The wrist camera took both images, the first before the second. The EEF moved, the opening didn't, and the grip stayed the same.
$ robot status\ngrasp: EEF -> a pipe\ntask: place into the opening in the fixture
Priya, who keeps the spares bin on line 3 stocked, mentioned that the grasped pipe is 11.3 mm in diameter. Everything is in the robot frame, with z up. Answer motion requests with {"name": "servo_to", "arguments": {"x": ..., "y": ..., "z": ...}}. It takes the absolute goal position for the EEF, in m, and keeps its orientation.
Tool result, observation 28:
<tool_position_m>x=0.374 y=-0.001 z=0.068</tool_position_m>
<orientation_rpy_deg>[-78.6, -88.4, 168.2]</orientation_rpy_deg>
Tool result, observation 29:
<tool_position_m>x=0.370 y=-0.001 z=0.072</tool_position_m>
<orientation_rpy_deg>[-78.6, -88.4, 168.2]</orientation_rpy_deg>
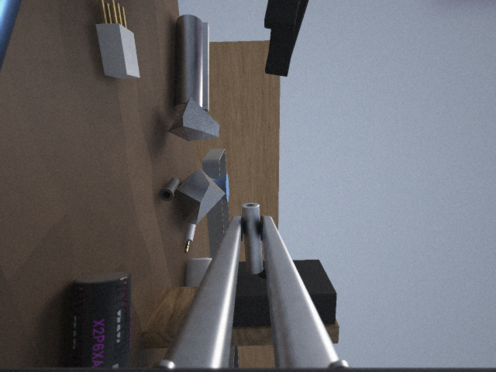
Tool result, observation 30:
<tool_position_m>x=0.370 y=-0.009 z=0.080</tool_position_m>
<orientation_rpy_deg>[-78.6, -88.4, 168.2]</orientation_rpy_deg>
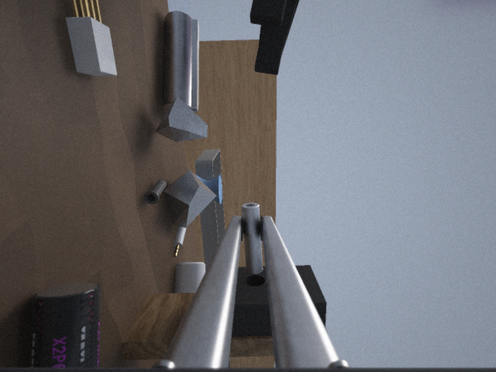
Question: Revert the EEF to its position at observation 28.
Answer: {"name": "servo_to", "arguments": {"x": 0.374, "y": -0.001, "z": 0.068}}

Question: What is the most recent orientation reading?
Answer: [-78.6, -88.4, 168.2]
